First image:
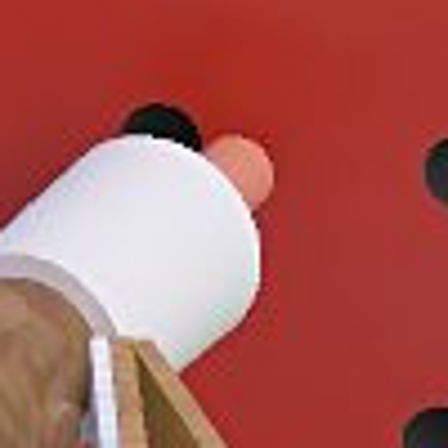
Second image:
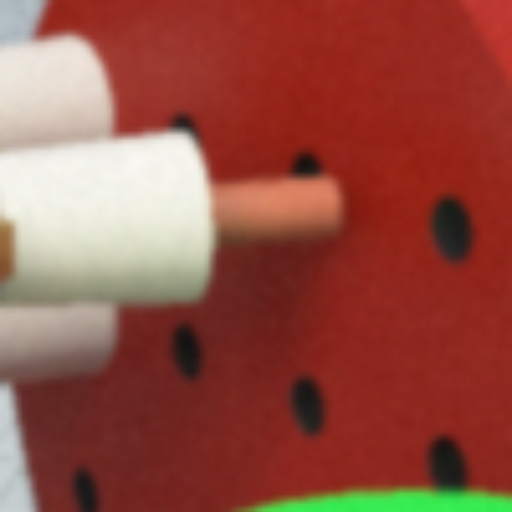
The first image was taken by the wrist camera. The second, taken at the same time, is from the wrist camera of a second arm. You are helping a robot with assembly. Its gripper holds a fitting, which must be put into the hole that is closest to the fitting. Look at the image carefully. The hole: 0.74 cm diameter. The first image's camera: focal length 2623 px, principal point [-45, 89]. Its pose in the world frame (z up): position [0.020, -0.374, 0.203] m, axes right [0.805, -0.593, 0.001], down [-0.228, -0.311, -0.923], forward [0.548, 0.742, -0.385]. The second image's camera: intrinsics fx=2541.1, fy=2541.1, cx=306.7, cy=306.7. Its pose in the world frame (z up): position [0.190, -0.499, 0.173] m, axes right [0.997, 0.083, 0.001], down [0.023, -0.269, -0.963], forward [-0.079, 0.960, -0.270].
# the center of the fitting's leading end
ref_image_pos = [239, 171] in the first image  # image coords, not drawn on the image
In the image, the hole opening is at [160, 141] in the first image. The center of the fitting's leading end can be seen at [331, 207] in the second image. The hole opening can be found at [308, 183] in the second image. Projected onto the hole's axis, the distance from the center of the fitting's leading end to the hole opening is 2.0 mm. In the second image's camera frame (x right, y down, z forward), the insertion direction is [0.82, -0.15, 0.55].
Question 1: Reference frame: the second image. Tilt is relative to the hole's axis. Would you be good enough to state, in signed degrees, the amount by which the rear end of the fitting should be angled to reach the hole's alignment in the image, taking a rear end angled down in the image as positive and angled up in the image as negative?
+5°
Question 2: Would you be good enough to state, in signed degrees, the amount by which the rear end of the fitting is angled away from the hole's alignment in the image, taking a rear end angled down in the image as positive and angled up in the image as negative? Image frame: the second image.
-5°
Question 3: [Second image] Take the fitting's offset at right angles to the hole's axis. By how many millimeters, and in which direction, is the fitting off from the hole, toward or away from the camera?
7 mm toward the camera
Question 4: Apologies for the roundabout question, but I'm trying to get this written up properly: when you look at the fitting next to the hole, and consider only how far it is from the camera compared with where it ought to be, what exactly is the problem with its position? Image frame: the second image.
It's too close to the camera
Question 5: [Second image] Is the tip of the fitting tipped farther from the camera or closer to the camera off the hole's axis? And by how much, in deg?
closer, 15°
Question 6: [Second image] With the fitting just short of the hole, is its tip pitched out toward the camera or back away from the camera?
Out toward the camera
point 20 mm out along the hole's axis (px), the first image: [118, 234]
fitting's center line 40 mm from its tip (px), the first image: [31, 350]
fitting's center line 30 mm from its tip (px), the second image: [77, 225]
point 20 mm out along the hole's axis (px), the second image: [162, 205]
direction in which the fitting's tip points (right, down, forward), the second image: [0.94, -0.08, 0.32]
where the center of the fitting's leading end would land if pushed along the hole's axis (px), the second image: [345, 205]
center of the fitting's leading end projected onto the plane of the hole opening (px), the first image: [242, 162]
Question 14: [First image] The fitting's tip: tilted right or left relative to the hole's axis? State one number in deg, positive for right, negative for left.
15
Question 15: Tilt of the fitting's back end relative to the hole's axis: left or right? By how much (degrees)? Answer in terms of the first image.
left, 15°
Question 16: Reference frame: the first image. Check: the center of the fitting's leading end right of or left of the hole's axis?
right
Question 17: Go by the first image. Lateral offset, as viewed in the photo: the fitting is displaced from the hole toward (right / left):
Right
